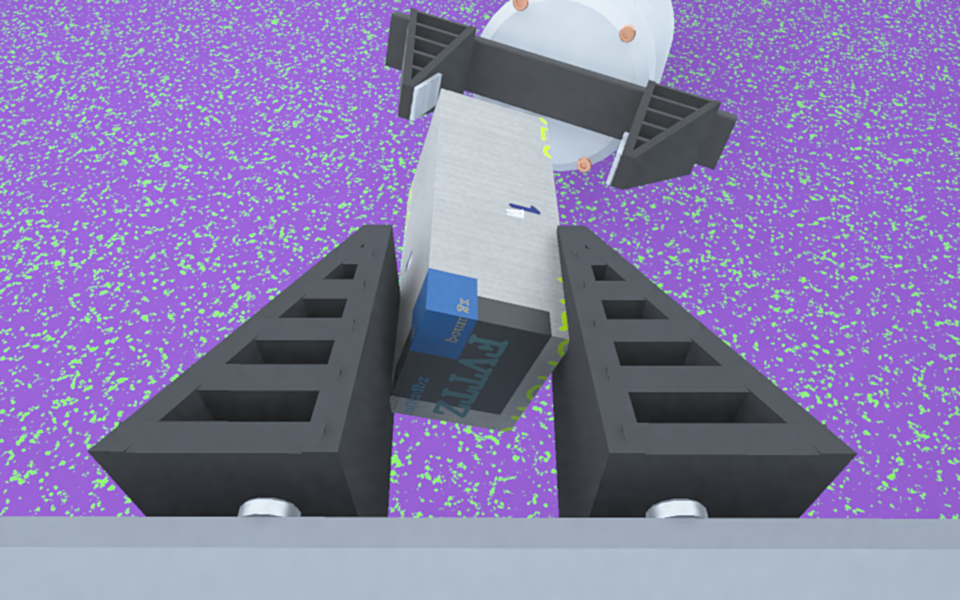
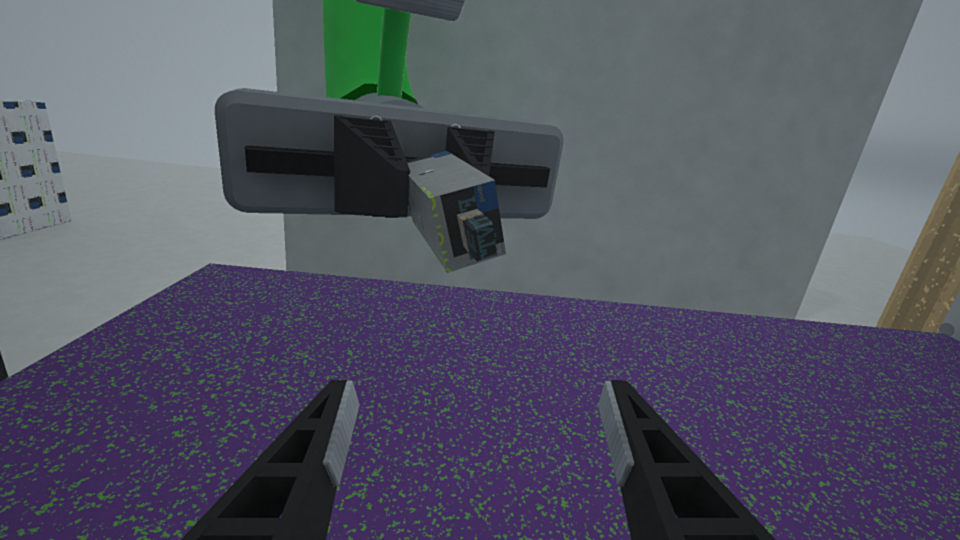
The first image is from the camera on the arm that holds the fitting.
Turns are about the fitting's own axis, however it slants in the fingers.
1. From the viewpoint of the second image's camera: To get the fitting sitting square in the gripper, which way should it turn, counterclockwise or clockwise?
clockwise
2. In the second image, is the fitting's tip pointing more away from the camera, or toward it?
toward
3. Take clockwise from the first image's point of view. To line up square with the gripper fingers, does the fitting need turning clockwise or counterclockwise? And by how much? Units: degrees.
counterclockwise, 18°
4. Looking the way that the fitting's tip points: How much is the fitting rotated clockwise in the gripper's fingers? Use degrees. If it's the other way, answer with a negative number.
18
